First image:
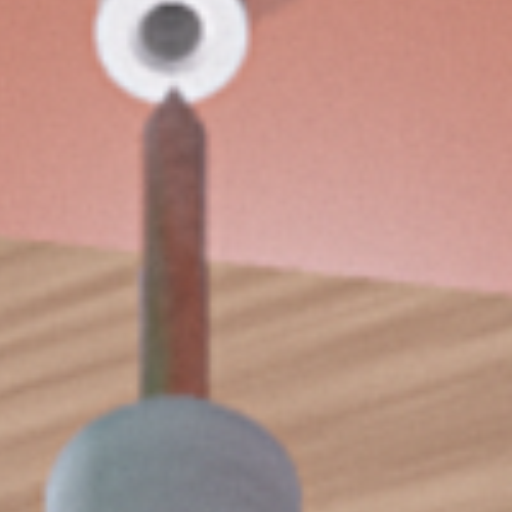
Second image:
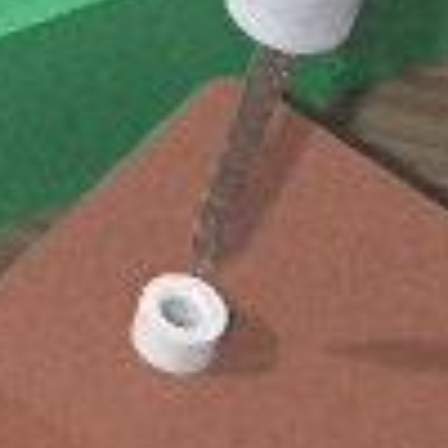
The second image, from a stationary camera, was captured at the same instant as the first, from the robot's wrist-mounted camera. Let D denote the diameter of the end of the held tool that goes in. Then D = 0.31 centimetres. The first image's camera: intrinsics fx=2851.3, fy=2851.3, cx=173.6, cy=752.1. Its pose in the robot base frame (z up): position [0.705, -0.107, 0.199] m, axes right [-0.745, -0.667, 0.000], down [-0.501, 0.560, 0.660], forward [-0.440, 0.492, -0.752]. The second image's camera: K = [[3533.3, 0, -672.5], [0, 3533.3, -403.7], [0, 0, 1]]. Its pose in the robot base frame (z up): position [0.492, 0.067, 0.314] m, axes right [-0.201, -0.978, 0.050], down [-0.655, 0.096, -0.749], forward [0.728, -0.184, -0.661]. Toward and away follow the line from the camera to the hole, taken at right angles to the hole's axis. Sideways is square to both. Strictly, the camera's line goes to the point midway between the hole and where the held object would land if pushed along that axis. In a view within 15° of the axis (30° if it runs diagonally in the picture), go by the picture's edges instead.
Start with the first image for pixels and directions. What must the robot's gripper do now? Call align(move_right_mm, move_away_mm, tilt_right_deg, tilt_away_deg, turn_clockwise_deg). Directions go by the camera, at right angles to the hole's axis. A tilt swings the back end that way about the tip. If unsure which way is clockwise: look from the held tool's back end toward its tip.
align(-0.1, 0.0, 0, 0, 0)
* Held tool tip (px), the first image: (174, 87)
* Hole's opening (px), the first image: (171, 35)
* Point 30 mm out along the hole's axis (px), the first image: (171, 370)
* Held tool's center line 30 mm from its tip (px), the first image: (174, 444)
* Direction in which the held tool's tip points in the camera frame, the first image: [0.00, -0.66, 0.75]
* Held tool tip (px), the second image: (198, 270)
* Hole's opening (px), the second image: (184, 308)
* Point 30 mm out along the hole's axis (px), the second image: (261, 82)
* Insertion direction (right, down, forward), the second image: [-0.05, 0.75, 0.66]
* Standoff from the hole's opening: 5 mm
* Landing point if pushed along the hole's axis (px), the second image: (185, 309)
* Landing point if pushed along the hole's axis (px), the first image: (174, 35)
